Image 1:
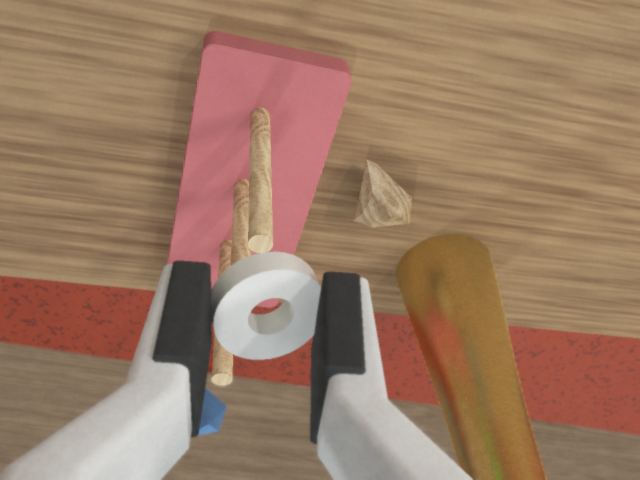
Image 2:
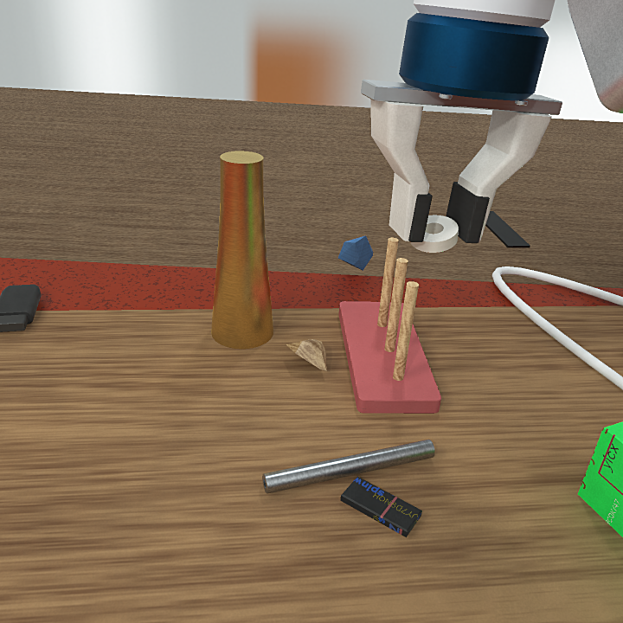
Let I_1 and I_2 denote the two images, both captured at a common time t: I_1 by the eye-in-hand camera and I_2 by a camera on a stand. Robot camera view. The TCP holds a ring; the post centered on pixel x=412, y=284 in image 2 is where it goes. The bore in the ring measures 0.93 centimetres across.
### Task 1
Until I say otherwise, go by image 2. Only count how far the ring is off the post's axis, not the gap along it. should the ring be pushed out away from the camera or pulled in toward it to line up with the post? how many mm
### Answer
pushed out away from the camera, 14 mm

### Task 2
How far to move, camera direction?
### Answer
14 mm away from the camera.

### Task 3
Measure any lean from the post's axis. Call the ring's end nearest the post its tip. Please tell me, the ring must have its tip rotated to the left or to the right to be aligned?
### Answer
To the left.

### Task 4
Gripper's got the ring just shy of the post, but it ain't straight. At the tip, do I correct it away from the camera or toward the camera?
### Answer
Toward

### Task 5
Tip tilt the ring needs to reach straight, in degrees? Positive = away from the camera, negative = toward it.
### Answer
-13°

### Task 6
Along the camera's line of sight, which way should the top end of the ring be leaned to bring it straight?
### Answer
Away from the camera

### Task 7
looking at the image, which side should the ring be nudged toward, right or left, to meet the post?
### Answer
left

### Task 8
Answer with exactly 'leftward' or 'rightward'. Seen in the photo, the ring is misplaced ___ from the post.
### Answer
rightward

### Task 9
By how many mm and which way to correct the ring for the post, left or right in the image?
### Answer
7 mm left
